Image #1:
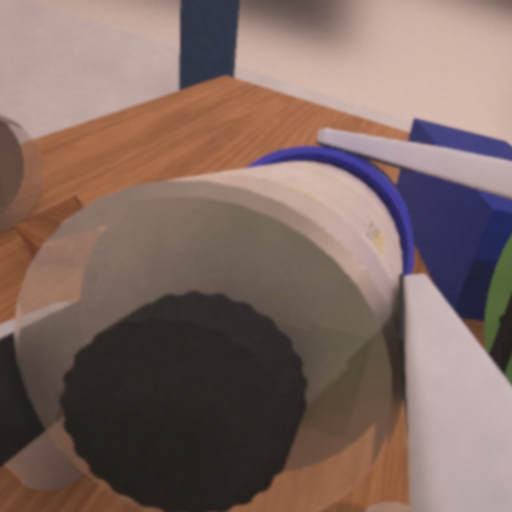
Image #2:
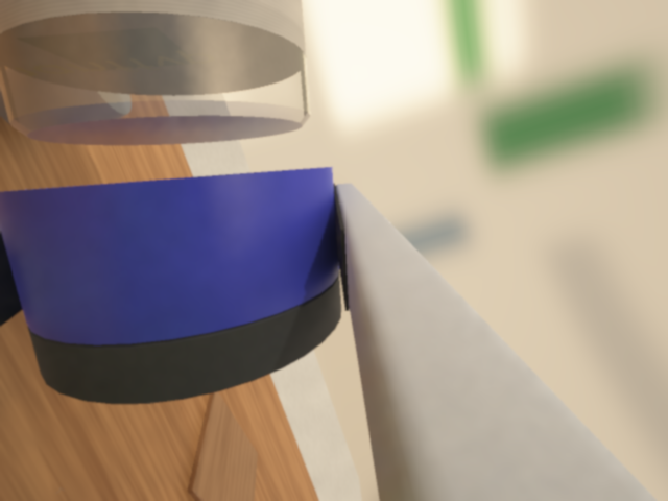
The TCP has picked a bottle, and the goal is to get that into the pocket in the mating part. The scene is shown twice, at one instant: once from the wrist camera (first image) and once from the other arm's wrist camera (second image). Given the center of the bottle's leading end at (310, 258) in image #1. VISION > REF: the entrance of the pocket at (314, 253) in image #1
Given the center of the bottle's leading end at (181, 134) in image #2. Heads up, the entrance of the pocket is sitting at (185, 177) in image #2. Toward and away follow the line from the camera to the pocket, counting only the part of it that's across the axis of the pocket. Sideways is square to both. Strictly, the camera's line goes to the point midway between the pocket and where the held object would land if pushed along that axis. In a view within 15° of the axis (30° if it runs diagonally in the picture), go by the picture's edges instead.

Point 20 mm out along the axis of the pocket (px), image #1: (303, 266)
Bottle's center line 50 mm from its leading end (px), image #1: (275, 302)
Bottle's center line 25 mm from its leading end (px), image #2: (162, 13)
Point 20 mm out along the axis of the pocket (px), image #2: (171, 87)
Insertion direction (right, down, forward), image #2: [0.07, 0.97, 0.22]
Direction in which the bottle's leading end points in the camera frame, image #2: [0.07, 0.97, 0.23]
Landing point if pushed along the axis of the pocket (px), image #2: (187, 177)
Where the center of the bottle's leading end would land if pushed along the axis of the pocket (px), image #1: (314, 252)

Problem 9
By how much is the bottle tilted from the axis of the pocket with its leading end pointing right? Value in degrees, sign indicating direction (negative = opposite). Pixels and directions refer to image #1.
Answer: -0.2

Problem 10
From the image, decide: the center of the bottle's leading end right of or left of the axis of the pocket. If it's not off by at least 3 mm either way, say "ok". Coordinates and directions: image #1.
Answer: ok
